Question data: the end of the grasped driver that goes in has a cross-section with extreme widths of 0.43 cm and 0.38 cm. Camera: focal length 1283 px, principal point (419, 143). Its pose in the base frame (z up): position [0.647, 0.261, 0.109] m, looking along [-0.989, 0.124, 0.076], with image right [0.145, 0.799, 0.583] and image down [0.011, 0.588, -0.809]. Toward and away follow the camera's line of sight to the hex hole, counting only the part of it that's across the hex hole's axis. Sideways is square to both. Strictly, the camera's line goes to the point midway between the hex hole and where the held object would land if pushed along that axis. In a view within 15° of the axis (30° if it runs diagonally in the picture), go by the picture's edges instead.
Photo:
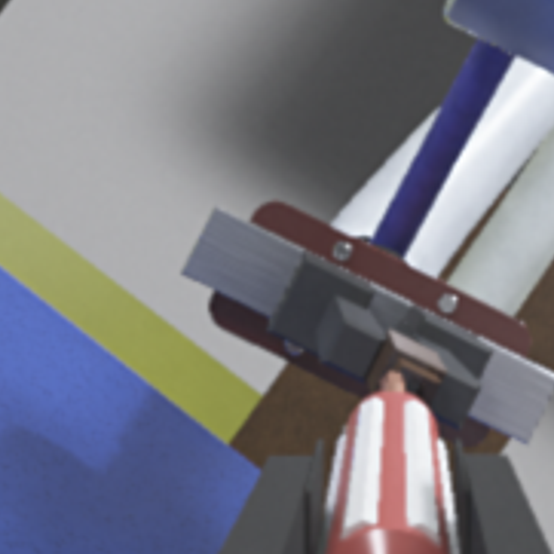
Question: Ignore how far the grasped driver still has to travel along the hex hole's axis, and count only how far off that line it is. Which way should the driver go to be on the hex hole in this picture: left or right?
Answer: right

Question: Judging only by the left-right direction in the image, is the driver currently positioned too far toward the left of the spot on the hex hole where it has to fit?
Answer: Yes

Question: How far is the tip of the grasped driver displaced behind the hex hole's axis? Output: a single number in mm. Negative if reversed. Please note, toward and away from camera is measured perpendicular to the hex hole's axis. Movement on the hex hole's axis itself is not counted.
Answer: -4.4

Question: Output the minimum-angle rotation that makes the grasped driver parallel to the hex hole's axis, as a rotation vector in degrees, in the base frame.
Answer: [0, -1, 6]

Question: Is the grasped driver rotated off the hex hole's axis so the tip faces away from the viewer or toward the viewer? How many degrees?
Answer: 5° away

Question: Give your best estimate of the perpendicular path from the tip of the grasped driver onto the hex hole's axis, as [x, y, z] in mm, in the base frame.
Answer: [0.0, 5.2, 0.0]

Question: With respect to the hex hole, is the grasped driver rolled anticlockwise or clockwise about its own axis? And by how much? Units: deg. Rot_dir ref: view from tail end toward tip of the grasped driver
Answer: Unclear from this view: somewhere between 4° clockwise and 28° anticlockwise. I'd look again from closer, or from another side.

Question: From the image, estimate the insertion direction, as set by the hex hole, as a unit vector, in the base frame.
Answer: [-1.00, 0.00, 0.06]
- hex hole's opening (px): (412, 391)
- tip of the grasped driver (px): (392, 382)
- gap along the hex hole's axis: 4.5 mm
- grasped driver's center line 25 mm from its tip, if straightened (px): (406, 419)
